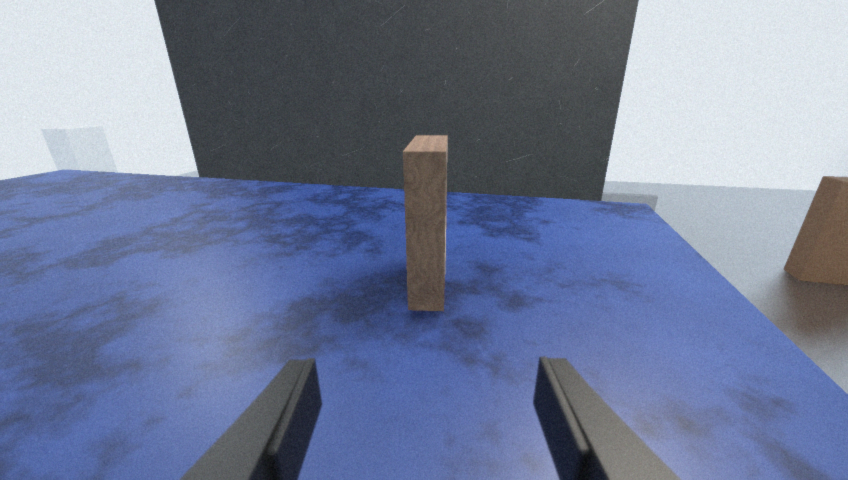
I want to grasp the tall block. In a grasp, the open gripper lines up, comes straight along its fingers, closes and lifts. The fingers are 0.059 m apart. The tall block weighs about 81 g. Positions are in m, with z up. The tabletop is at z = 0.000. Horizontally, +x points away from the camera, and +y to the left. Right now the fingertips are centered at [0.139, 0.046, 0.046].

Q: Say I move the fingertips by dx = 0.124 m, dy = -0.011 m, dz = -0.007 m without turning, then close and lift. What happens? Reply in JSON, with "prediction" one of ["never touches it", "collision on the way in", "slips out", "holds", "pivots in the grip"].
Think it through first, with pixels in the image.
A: Open fingertips: [395, 235] and [493, 235]
Their height above the table: 0.039 m
Way in: clear.
The fingers overlap it by 0.023 m from their tips.
Width at the pads: 0.023 m
Once gripped, the pads press on it head-on.
Weight: about 81 g
Center of mass: [429, 217]
The pads can hold that.
Answer: {"prediction": "holds"}

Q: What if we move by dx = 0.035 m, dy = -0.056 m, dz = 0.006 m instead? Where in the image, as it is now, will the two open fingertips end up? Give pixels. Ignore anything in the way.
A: [501, 295] and [666, 293]

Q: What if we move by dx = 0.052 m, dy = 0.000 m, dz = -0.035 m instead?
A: [360, 353] and [493, 352]

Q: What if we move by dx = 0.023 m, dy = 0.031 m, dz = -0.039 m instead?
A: [265, 415] and [422, 414]
